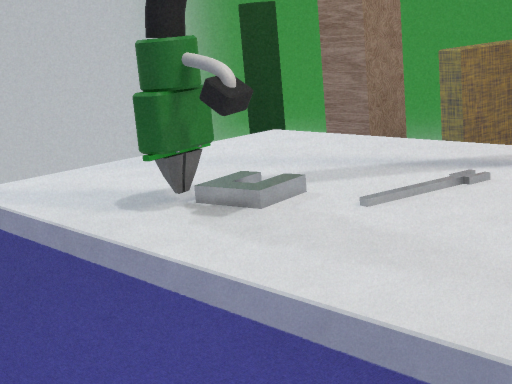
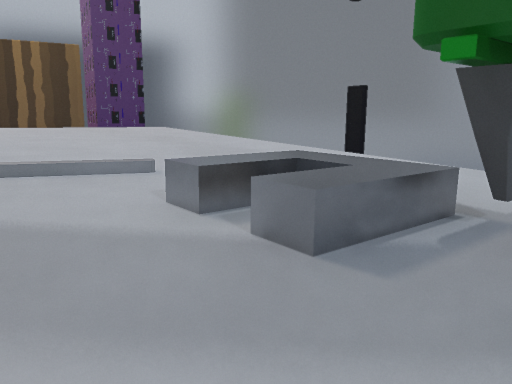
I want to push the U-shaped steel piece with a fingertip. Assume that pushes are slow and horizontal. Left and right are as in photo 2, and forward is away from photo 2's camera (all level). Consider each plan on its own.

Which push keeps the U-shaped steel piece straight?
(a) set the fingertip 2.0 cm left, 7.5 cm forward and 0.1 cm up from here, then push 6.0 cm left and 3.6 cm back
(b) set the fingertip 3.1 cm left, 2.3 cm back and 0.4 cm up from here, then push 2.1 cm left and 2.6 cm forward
(b)

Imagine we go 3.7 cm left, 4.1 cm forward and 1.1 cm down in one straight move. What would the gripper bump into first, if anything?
The U-shaped steel piece

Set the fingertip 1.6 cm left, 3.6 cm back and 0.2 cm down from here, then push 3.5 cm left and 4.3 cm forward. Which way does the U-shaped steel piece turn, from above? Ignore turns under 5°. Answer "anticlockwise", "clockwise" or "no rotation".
no rotation

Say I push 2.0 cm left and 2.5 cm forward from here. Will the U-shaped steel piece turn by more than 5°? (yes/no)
yes

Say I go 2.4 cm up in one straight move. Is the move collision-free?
Yes

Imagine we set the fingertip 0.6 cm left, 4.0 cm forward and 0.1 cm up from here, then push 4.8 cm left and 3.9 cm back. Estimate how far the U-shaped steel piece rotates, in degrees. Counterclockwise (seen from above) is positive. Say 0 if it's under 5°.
-40

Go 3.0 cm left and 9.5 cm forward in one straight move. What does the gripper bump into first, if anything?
The U-shaped steel piece

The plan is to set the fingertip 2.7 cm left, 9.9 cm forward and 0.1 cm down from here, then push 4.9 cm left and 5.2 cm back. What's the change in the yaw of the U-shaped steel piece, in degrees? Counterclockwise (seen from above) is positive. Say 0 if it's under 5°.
28

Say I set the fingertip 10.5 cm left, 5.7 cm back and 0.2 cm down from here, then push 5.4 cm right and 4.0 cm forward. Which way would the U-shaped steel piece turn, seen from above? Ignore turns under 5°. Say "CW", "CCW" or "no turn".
CCW

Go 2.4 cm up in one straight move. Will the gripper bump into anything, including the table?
No.
